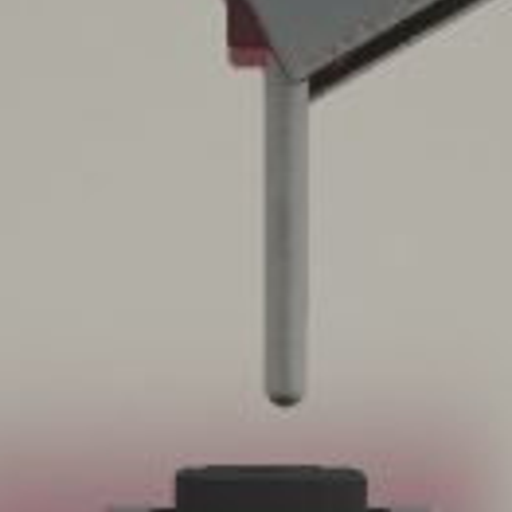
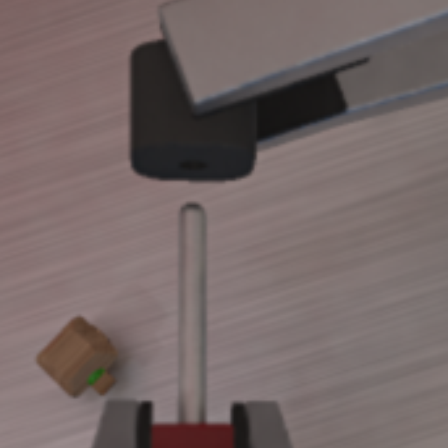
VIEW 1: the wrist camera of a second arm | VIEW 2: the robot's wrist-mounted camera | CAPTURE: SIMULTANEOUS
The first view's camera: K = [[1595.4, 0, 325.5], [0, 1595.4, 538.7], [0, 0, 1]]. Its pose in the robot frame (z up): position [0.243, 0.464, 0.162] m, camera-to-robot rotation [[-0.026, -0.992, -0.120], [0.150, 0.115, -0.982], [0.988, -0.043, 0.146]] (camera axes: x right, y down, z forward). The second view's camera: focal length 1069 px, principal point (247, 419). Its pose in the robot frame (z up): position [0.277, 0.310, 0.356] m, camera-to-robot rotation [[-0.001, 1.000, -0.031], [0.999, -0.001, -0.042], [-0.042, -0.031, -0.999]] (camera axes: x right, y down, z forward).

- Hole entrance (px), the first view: (264, 472)
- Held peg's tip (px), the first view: (285, 407)
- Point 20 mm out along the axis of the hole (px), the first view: (264, 283)
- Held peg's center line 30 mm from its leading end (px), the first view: (286, 120)
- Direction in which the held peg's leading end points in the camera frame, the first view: [-0.01, 0.99, 0.12]
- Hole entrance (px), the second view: (193, 165)
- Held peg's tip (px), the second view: (192, 203)
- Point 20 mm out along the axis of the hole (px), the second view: (192, 285)
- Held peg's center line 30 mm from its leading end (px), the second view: (192, 386)
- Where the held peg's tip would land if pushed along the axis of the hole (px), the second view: (192, 161)
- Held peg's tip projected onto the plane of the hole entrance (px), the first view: (285, 472)

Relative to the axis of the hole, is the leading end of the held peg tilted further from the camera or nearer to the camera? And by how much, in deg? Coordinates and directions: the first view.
0 deg

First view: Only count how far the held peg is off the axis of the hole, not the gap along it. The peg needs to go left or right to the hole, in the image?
Left

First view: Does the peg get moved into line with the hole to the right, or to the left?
left

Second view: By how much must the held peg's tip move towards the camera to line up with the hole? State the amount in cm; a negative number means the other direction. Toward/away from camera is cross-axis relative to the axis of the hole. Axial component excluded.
-0.23

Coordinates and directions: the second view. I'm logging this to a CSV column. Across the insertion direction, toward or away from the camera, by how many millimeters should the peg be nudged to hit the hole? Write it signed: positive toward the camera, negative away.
-2.3
